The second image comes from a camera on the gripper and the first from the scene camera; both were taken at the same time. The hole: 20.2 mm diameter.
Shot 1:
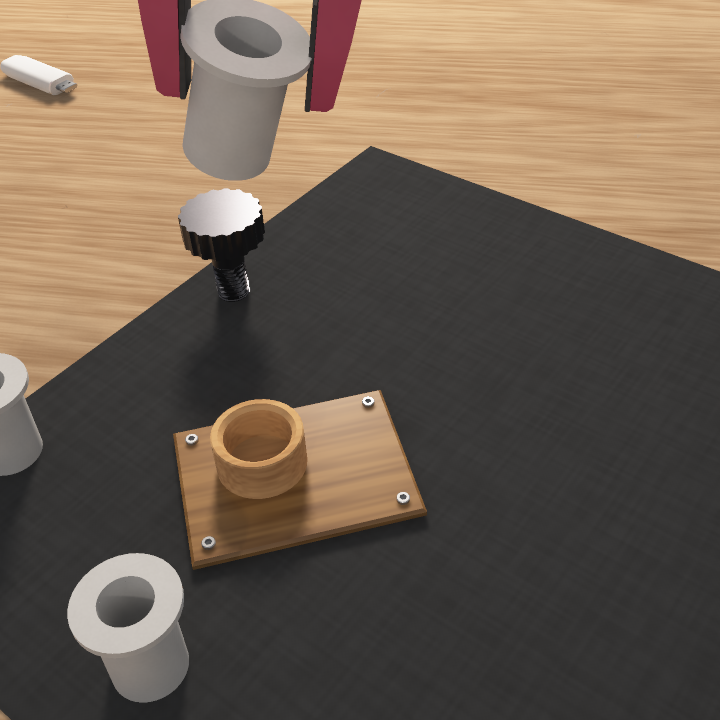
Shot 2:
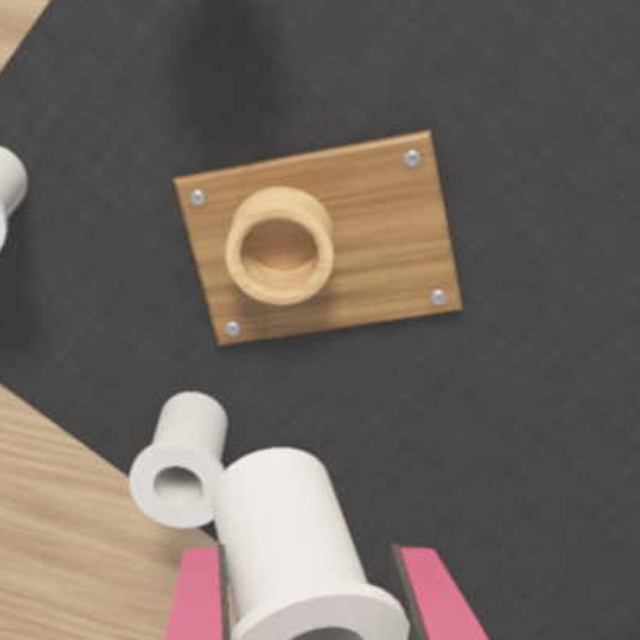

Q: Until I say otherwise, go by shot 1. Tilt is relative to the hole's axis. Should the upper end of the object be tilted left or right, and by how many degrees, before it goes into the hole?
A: Left, 15 degrees
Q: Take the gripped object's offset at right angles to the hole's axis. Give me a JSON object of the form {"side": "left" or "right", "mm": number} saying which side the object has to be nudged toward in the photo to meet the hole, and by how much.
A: {"side": "left", "mm": 4.3}
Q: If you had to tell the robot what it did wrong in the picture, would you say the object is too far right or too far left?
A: I'd say it's too far right.
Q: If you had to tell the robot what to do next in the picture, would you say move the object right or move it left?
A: I'd say move it left.
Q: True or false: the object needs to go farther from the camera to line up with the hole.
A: False
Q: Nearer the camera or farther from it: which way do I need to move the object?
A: Nearer the camera.
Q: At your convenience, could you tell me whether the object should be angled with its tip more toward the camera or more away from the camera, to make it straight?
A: Toward
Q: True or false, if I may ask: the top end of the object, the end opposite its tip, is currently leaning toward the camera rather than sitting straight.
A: True
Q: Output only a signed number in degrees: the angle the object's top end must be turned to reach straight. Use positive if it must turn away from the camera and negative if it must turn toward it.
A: 12
